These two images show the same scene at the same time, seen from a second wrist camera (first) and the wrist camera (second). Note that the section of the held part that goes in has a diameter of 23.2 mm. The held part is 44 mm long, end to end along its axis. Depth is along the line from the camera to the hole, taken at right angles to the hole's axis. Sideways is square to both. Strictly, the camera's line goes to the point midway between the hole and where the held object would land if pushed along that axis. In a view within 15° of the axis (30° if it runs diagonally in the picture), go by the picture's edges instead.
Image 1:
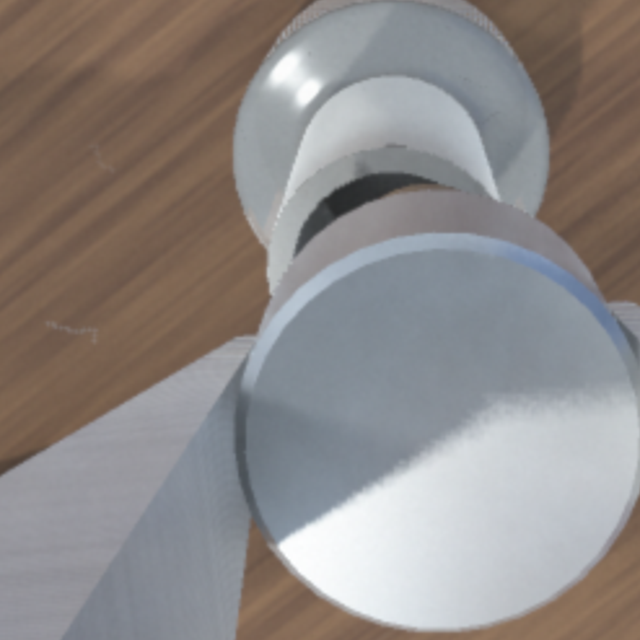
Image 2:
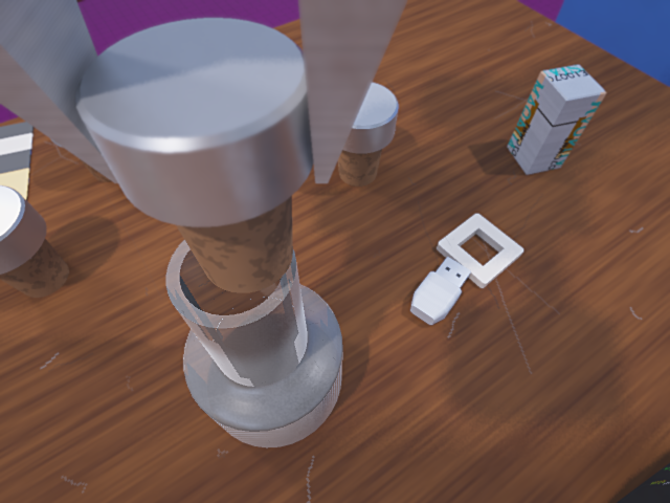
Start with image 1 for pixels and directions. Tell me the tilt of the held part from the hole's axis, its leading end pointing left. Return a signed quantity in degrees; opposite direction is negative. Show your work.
Leading end at [428, 268]
30 mm back along its center line: [436, 369]
If it were straight, that would be at [438, 388]
The difference has a component of 1.0 px left
At about 11.11 px/mm, that's 1.0 / 11.11 = 0.1 mm
Its back end leans asin(0.1 / 30) = 0° that way
Final answer: 0

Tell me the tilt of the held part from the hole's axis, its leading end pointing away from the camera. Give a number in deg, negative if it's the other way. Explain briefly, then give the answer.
If it were straight, the held part would be seen about 21° from end-on
It's seen about 17° from end-on
Its back end leans 21 - 17 = 4° towards the camera, so its leading end points away from the camera
Final answer: +4

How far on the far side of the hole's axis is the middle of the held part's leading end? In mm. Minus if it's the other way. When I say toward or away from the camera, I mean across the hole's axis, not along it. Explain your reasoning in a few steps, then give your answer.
Image 1: leading end at [428, 268], hole at [391, 267]
Image 2: leading end at [248, 254], hole at [231, 268]
Let g be the gap along the axis, d the offset away from image 1's camera, and s the offset to the right in image 1
s ≈ 4.3 mm
In image 1 it looks 0.1 mm out along the axis: 0.35 g + 0.93 d - 0.04 s = 0.1
In image 2 it looks 1.5 mm out along the axis: 0.55 g - 0.73 d - 0.4 s = 1.5
Solving: g = 4.2 mm, d = -1.3 mm
Final answer: -1.3
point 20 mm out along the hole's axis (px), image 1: [391, 338]
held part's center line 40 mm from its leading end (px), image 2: [202, 95]
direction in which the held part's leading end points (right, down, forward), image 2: [0.00, 0.60, 0.80]
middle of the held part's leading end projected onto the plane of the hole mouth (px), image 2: [251, 264]
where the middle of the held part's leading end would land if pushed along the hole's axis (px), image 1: [427, 256]
